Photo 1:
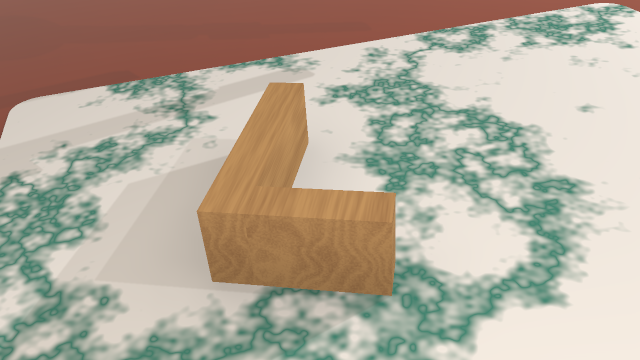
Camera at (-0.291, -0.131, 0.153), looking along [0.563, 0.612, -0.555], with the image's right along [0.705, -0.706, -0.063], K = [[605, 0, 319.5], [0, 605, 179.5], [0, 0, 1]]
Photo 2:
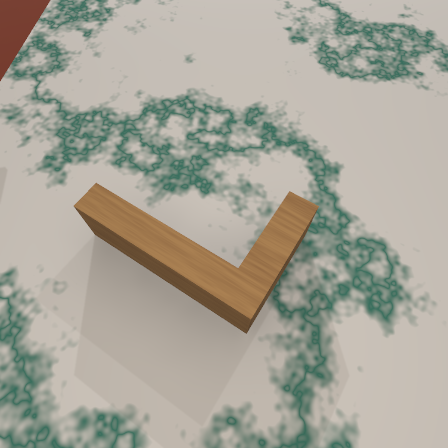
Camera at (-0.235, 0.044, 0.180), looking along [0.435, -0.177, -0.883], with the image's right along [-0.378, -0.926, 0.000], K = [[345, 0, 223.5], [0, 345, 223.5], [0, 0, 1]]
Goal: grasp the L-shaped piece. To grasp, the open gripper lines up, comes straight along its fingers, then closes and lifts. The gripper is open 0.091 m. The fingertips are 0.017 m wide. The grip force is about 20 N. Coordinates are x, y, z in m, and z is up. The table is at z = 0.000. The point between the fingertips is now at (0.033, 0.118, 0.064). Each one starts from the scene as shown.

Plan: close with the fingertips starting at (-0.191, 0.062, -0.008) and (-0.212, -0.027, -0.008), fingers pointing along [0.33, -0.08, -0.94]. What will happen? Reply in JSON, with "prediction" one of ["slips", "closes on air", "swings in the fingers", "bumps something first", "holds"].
{"prediction": "bumps something first"}

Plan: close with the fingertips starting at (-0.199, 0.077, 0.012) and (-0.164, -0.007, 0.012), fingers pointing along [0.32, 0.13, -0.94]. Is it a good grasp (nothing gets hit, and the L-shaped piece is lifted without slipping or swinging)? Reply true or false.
false

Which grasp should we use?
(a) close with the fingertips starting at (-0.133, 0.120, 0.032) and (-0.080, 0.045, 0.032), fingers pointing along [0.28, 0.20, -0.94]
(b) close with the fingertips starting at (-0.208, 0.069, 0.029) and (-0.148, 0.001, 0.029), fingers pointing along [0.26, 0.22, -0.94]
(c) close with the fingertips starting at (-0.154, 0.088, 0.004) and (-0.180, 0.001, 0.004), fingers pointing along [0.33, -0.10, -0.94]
(b)

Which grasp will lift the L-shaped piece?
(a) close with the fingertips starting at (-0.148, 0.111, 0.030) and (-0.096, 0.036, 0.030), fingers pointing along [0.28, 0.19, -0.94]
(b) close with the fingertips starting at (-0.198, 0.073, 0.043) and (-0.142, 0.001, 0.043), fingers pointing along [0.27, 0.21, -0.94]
(a)

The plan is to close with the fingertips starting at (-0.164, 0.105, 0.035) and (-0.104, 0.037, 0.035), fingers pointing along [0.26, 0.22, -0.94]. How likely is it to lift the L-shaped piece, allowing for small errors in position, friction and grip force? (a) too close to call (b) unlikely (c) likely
a
